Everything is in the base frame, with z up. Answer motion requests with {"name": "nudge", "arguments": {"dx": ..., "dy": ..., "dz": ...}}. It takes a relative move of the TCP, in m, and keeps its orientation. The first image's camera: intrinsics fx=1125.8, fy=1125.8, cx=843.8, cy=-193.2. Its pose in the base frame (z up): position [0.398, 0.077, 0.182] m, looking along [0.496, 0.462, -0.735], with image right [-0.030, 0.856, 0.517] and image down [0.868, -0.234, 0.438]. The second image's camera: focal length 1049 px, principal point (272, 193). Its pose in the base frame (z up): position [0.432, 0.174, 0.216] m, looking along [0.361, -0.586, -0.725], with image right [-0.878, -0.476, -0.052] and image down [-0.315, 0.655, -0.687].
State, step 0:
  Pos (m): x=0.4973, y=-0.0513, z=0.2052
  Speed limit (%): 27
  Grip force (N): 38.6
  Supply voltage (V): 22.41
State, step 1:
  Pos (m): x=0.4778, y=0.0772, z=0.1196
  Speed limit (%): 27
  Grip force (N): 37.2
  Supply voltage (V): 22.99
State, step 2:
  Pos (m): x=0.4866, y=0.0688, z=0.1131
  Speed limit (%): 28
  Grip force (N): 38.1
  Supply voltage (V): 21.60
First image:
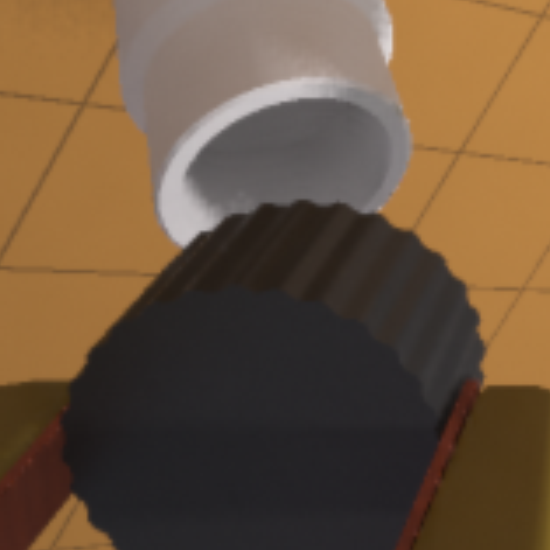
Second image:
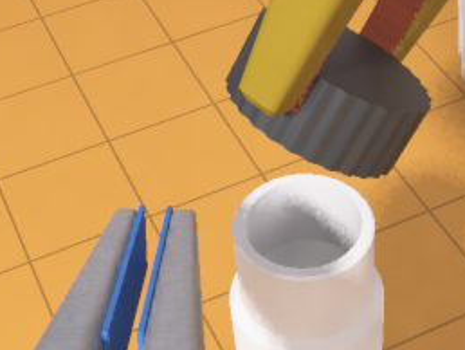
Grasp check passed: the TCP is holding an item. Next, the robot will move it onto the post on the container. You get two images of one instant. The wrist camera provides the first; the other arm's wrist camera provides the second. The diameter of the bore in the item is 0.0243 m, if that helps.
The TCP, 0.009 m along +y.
{"name": "nudge", "arguments": {"dx": 0.0000, "dy": 0.0090, "dz": 0.0000}}

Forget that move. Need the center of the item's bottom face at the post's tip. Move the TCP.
{"name": "nudge", "arguments": {"dx": 0.0016, "dy": 0.0008, "dz": -0.0230}}
